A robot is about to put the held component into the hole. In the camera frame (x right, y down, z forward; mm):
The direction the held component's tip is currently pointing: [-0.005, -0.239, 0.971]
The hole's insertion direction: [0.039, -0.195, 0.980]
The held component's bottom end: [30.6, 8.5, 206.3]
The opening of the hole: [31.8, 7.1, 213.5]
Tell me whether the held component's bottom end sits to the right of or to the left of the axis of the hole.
Left
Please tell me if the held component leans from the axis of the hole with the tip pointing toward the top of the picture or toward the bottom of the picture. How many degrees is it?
2.6° up
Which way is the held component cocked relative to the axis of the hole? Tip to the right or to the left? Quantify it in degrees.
2.5° left
